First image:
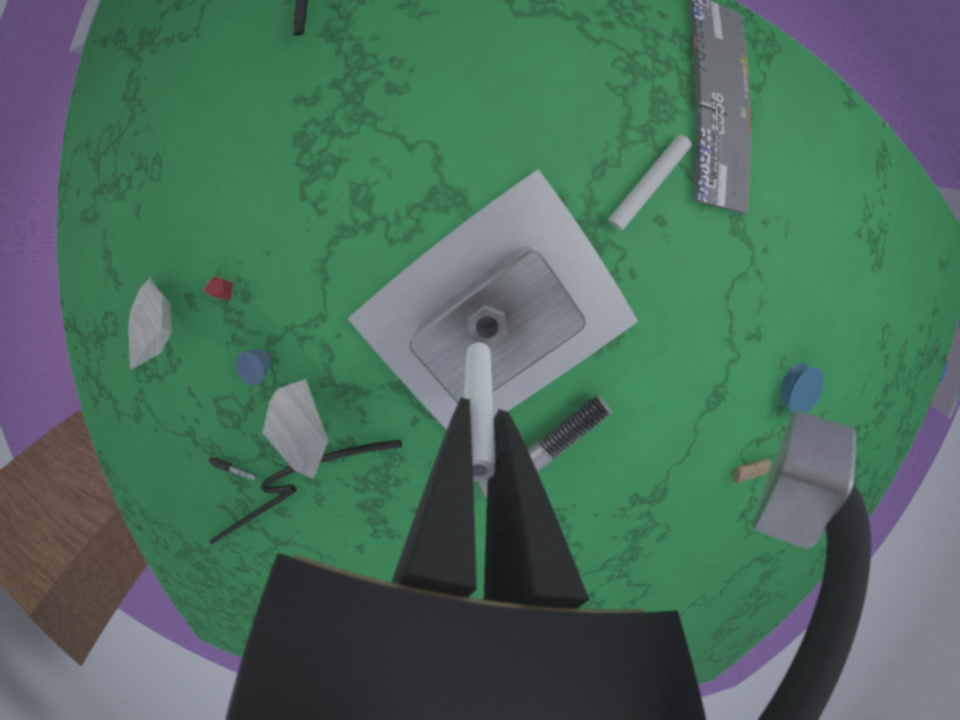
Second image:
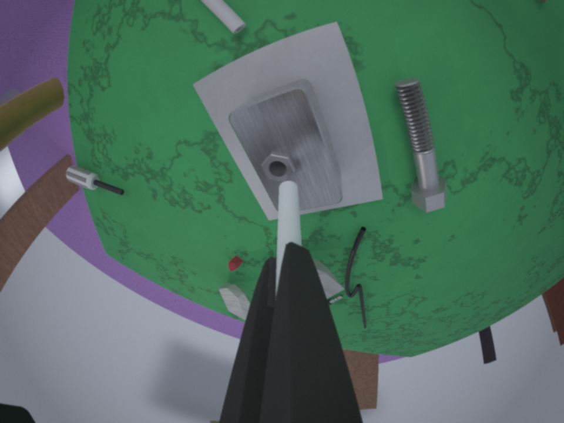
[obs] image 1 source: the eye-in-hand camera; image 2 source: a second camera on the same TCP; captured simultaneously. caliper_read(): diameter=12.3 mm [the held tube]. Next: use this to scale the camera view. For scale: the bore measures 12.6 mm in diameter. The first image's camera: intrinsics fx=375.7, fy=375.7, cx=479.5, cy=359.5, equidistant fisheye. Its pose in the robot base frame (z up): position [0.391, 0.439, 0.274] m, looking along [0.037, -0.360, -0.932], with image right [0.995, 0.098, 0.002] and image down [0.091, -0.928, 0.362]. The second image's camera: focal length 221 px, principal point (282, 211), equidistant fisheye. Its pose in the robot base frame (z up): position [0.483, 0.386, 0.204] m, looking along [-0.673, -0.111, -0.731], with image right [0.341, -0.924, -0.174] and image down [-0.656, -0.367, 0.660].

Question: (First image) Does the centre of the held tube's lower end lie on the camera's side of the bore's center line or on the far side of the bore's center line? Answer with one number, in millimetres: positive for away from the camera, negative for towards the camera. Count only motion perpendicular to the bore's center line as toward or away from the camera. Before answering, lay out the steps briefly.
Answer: The first image: tip at (478, 352), bore at (487, 327)
The second image: tip at (288, 188), bore at (277, 168)
Let g be the gap along the axis, d the offset away from the first image's camera, and s the offset to the right in the first image
s ≈ -5.1 mm
In the first image it looks 13.0 mm out along the axis: 0.28 g + 0.96 d + 0.04 s = 13.0
In the second image it looks 9.4 mm out along the axis: 0.54 g - 0.08 d - 0.84 s = 9.4
Solving: g = 11.0 mm, d = 10.5 mm
So: +10.5
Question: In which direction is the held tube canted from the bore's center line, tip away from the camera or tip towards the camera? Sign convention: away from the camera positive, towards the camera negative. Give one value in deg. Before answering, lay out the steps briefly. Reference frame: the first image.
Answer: Tip at (478, 352)
50 mm back along its center line: (478, 413)
If it were straight, that would be at (478, 395)
The difference has a component of 18.2 px away from the camera
At about 2.16 px/mm, that's 18.2 / 2.16 = 8.4 mm
Its back end leans asin(8.4 / 50) = 10° that way, so its tip points towards the camera
So: -10
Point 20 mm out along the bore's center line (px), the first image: (488, 338)
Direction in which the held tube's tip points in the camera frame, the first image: [0.00, -0.51, 0.86]
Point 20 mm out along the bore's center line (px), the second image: (271, 185)
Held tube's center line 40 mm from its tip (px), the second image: (289, 236)
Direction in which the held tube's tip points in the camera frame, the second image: [0.01, -0.70, 0.71]
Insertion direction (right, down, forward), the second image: [0.17, -0.66, 0.73]
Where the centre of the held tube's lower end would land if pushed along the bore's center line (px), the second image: (290, 179)
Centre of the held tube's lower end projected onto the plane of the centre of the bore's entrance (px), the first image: (478, 346)
